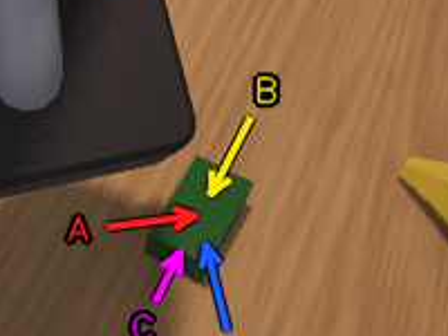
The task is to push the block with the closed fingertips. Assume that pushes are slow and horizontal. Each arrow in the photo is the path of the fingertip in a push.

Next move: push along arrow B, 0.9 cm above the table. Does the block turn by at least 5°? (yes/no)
no
